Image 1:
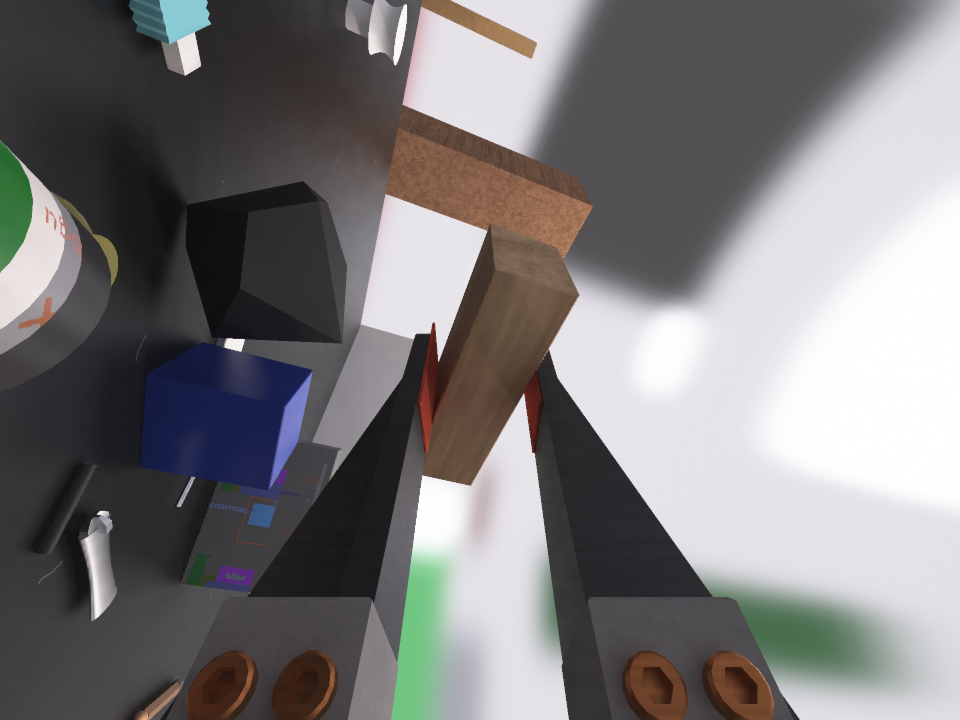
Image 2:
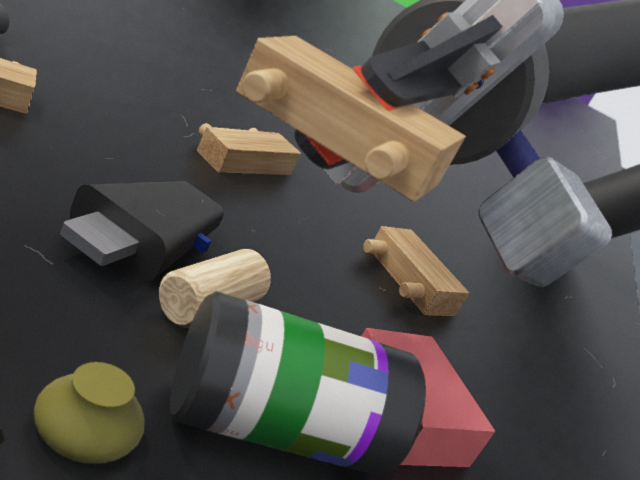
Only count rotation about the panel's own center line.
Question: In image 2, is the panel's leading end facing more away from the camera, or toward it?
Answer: Toward
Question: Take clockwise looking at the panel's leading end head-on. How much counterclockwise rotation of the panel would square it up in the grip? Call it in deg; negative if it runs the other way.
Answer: -20
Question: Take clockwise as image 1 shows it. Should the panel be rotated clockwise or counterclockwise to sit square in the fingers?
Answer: Counterclockwise
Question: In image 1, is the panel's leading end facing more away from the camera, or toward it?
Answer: Away
